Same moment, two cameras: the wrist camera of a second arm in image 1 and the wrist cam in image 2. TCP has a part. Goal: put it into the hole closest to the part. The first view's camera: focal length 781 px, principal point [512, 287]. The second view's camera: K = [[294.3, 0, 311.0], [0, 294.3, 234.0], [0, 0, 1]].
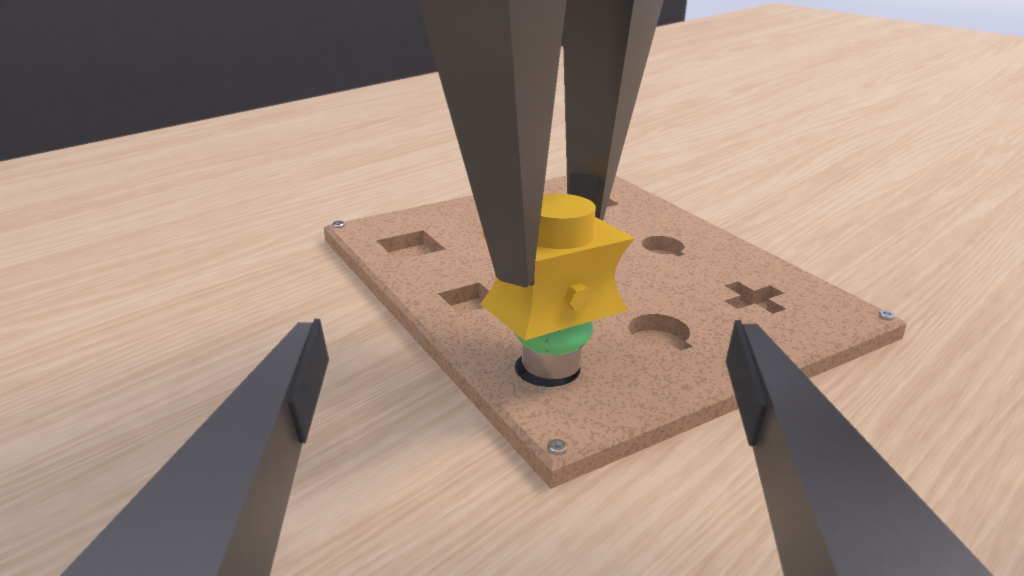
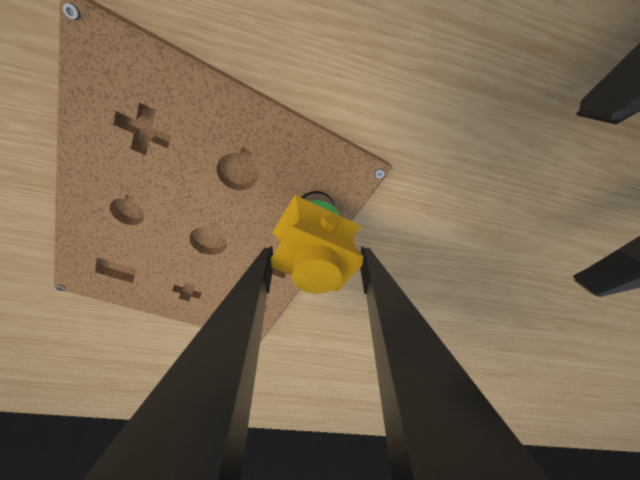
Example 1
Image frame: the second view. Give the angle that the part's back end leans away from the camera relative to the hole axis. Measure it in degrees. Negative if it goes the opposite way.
1.2

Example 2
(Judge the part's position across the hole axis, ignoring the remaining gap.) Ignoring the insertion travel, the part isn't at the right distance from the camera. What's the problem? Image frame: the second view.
It's too close to the camera.

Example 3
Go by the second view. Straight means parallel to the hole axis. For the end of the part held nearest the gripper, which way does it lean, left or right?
left

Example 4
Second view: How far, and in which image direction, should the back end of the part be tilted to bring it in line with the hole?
2.7° to the right
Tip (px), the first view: [551, 363]
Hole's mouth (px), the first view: [547, 367]
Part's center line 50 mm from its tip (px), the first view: [558, 223]
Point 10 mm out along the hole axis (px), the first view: [548, 342]
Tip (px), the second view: [316, 207]
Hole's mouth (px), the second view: [315, 207]
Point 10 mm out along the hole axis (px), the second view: [316, 216]
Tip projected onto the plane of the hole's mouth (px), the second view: [316, 204]
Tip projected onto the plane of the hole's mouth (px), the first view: [551, 369]
